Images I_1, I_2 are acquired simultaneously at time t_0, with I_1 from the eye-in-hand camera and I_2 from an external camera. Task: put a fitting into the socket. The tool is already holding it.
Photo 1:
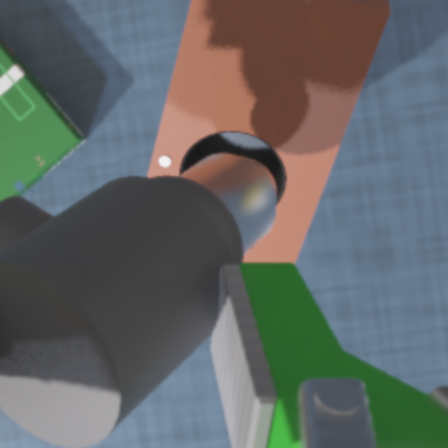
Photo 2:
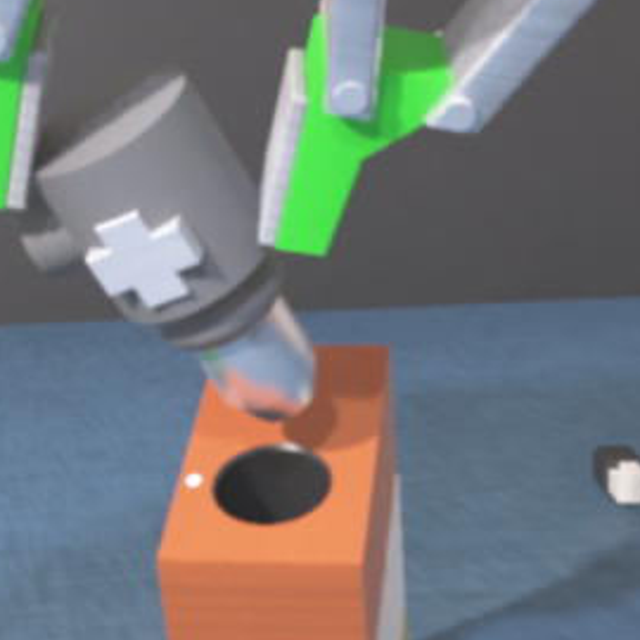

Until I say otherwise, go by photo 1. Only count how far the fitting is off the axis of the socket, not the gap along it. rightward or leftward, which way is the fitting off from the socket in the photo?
rightward
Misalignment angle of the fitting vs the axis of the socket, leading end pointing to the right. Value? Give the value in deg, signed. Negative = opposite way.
24
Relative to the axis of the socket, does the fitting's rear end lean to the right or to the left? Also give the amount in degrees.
24° left
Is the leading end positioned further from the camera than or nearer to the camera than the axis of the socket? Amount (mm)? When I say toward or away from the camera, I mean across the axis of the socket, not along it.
5.8 mm nearer
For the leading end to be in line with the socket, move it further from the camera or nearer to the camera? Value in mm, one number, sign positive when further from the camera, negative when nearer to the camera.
5.8
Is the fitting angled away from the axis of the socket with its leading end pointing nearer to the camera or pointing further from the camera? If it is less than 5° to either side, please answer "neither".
neither
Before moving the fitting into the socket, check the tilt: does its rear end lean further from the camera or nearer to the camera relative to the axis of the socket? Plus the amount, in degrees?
1° nearer
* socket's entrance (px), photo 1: (232, 178)
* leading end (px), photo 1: (248, 185)
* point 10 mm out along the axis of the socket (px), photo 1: (226, 207)
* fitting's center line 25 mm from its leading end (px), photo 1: (167, 250)
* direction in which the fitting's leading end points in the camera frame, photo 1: [0.62, -0.39, 0.68]
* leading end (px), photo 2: (286, 399)
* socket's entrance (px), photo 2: (272, 483)
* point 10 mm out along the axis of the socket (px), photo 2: (267, 432)
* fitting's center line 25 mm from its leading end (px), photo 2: (209, 280)
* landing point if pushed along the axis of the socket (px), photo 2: (291, 457)
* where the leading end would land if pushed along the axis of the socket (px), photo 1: (253, 153)
